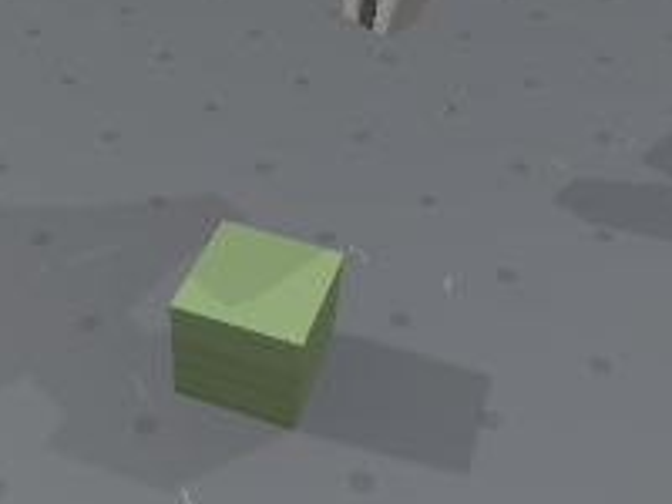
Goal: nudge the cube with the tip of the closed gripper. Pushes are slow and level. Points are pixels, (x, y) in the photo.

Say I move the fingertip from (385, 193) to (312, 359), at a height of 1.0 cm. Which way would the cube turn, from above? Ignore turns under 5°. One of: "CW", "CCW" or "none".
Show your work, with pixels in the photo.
In the photo, it goes mostly down.
The center of mass is at (257, 324). Projected to the push's height, it's at (257, 333).
The push's line passes right of the center of mass.
Pushing down, right of the center of mass, turns it clockwise.
Answer: CW
